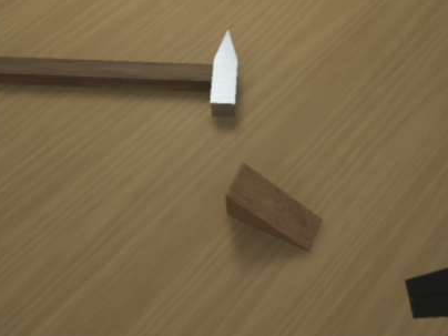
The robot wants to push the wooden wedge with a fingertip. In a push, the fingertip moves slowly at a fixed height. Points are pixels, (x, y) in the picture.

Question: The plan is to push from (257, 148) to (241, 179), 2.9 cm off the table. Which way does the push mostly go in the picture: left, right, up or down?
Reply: down

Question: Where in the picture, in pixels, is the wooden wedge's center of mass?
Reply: (263, 206)

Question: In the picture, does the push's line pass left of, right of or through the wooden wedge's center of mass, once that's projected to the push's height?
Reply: Left of it

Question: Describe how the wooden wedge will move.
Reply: It slides, and turns counterclockwise by about 20° (seen from above).
